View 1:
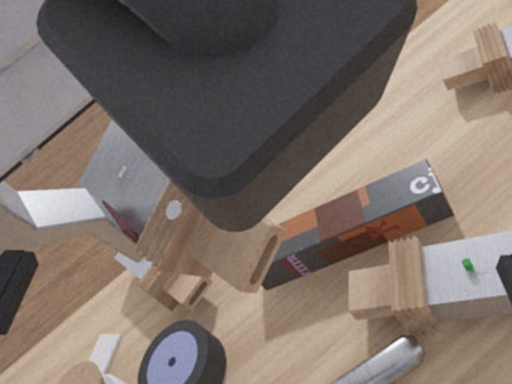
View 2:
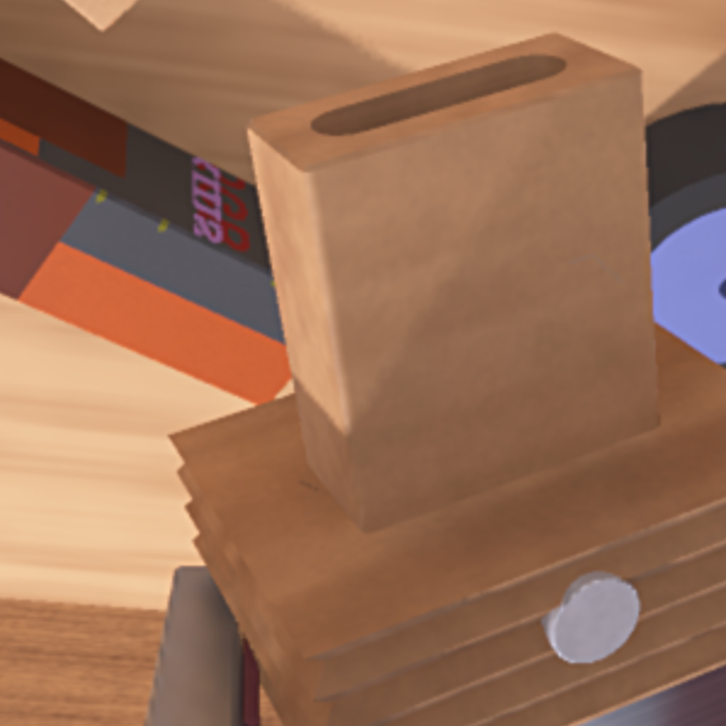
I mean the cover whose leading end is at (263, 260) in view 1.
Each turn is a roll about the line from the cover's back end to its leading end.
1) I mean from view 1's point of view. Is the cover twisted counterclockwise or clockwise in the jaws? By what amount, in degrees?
20° counterclockwise

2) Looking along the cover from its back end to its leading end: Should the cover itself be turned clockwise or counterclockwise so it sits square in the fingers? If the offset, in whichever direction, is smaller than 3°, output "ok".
counterclockwise
